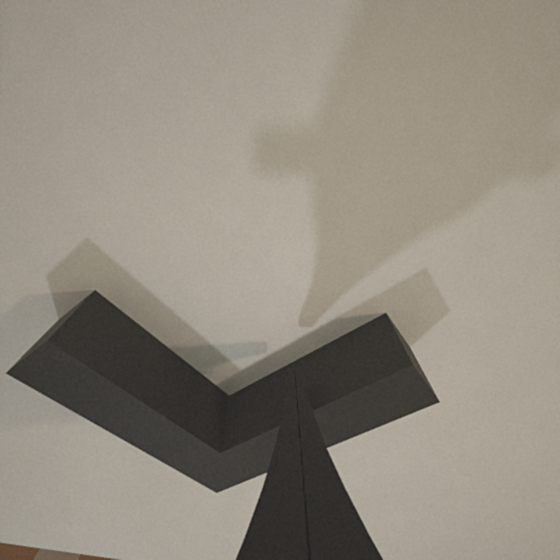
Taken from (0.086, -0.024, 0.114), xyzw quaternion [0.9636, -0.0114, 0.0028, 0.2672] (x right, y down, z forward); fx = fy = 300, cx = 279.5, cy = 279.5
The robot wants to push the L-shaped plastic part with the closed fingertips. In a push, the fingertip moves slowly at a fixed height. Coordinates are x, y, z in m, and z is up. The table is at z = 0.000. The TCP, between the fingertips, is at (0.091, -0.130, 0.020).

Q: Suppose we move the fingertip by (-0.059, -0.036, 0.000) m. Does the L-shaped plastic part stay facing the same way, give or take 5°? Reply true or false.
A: true

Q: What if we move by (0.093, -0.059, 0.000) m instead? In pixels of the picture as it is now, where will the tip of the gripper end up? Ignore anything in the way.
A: (461, 443)
